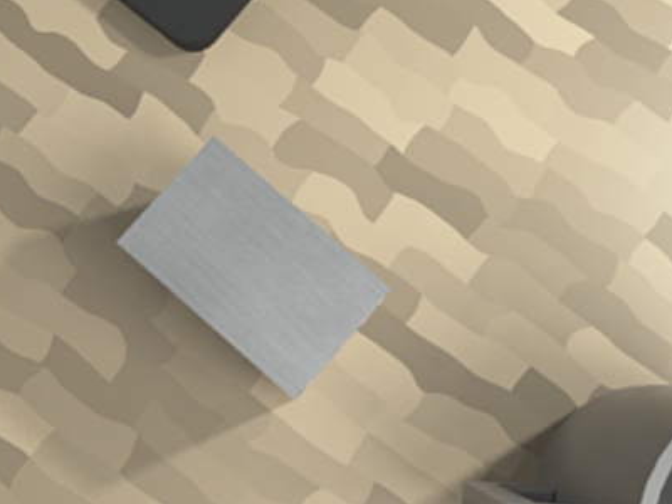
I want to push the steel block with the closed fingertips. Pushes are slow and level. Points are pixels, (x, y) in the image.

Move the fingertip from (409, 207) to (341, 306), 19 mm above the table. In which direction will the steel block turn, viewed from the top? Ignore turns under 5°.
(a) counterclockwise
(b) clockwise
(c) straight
b
